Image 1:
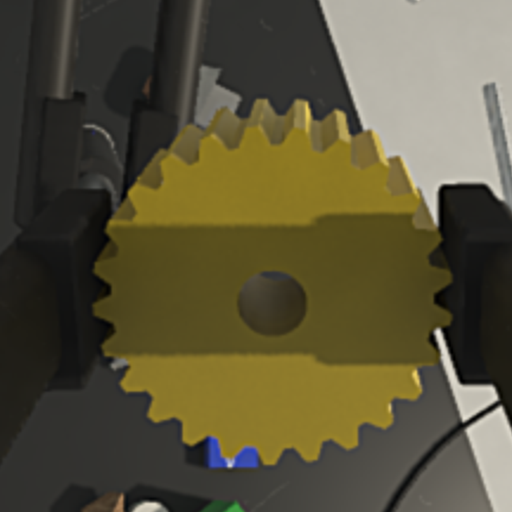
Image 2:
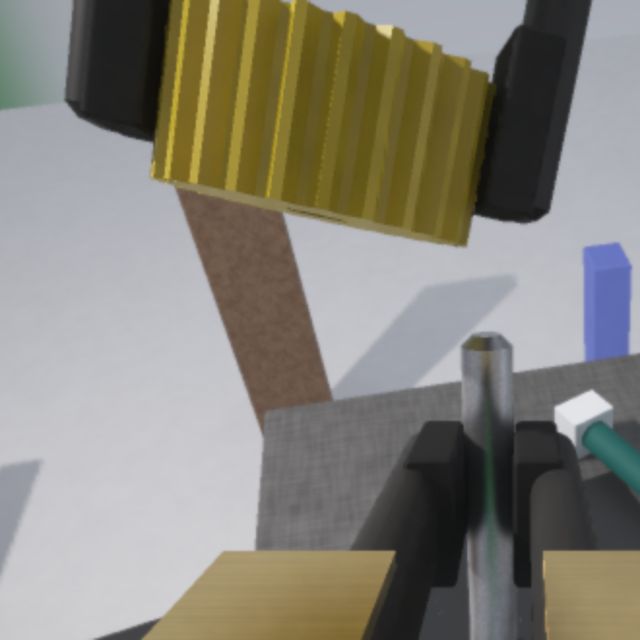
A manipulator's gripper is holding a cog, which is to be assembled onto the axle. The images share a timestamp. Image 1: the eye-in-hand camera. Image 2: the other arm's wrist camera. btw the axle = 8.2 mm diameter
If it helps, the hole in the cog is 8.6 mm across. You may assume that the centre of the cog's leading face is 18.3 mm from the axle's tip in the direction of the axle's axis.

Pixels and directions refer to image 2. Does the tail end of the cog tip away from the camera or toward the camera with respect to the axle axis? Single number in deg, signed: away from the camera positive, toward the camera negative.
6

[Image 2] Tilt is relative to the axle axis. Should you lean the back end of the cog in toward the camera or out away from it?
toward

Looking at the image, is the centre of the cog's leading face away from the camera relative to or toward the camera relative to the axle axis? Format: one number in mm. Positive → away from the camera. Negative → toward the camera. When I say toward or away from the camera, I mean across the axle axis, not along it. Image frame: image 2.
-0.8

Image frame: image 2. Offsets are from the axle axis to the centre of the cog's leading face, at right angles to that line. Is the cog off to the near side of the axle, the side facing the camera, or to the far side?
near

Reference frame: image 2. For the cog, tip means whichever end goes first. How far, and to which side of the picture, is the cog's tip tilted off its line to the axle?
13° to the left

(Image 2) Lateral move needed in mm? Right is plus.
24.2 mm

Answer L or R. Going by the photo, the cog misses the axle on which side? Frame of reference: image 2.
L
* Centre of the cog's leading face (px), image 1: (278, 252)
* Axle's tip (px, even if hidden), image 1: (102, 240)
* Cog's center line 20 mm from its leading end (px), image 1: (273, 298)
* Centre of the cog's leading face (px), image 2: (316, 215)
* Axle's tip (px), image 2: (486, 334)
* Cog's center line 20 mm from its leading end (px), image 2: (338, 69)
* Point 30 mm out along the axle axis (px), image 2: (480, 127)
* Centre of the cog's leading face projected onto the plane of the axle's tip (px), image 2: (327, 340)
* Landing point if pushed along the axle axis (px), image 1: (255, 230)

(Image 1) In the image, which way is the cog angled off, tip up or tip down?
Tip up

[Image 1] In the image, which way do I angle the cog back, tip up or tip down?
Tip down

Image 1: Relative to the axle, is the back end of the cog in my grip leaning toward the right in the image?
No
